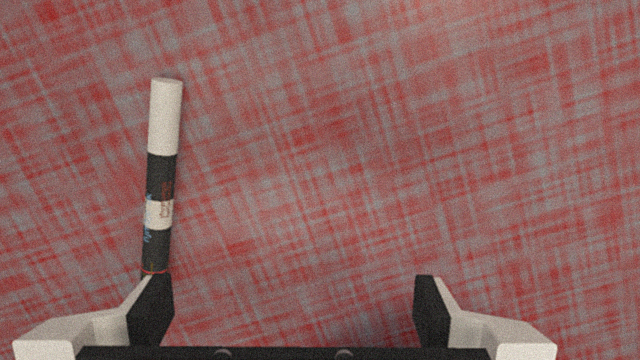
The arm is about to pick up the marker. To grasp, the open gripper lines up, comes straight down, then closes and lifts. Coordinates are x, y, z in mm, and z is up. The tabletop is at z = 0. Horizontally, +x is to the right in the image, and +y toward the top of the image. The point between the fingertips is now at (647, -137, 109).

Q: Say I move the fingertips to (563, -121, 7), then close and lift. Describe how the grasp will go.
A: It's held firmly, and lifts cleanly.

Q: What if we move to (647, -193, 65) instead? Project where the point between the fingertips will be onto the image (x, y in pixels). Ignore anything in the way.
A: (300, 342)

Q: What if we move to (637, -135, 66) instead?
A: (277, 241)

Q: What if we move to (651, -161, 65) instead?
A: (309, 287)

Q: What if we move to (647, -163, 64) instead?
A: (299, 291)

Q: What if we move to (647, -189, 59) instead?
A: (300, 330)

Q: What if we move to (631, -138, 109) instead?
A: (251, 298)
